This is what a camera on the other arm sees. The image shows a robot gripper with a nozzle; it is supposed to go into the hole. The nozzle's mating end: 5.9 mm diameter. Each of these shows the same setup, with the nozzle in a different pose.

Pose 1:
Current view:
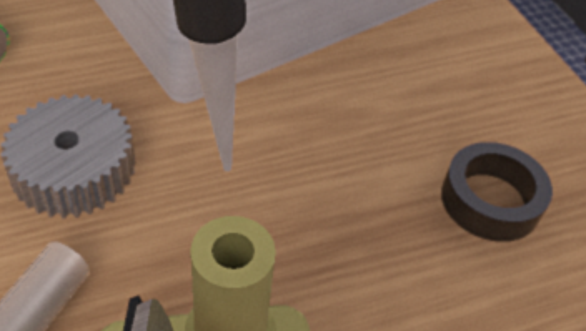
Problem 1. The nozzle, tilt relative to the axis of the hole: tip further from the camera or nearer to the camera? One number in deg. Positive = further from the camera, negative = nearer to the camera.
4.8

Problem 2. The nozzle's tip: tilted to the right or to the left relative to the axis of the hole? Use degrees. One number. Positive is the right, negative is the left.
4.1

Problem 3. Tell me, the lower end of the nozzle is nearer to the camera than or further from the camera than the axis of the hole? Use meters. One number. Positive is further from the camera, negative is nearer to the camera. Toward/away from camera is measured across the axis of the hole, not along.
-0.0003

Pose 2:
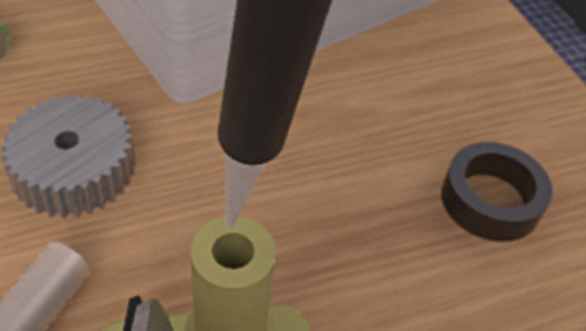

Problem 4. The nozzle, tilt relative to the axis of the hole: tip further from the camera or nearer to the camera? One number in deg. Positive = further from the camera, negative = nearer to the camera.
14.0

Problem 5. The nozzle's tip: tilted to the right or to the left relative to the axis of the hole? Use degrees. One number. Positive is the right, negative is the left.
-4.4

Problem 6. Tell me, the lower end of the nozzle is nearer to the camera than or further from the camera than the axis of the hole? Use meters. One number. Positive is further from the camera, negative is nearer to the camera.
-0.0034

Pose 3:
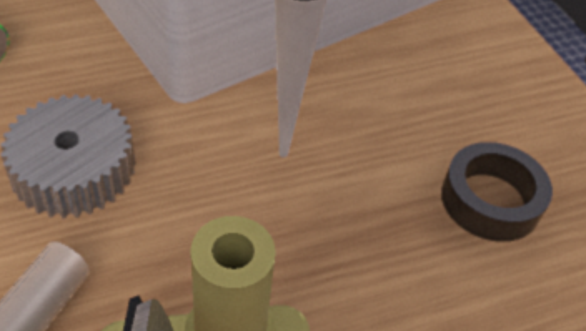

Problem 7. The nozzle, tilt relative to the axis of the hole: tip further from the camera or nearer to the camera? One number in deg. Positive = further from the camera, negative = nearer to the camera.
0.0

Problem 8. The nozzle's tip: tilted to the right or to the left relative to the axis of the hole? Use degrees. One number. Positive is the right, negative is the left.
0.0

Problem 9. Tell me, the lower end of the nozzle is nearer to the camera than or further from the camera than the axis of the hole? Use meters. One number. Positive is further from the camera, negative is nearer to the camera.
-0.0015

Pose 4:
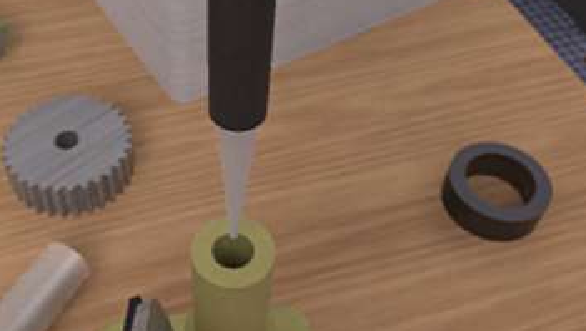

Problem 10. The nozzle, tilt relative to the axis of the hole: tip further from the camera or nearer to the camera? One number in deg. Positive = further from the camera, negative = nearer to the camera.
0.0

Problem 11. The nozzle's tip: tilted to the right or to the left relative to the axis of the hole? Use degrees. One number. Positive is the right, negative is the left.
0.0

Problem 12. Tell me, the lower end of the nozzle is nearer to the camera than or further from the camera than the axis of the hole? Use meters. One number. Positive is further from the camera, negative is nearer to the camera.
0.0000

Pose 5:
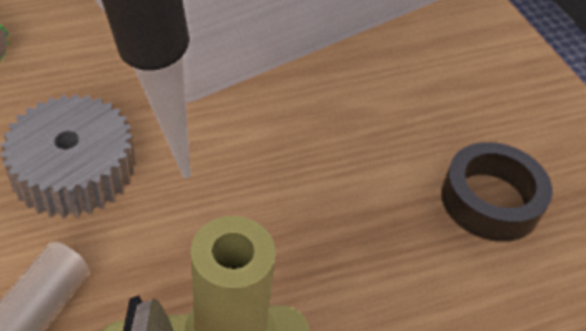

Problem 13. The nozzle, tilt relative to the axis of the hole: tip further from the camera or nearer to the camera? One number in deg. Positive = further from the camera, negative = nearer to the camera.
9.4

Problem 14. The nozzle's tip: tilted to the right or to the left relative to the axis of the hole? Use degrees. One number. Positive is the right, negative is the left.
5.1

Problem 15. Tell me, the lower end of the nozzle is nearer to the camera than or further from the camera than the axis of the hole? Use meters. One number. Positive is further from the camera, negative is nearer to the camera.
-0.0017

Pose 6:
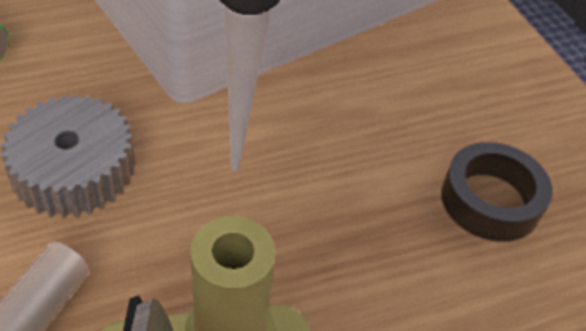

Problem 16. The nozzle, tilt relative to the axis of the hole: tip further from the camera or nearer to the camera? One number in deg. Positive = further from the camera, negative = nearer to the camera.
-7.0

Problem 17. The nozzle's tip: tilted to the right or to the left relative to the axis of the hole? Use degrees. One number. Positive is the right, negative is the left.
-1.9

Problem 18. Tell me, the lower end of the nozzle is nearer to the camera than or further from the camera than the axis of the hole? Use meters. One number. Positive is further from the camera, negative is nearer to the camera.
0.0023
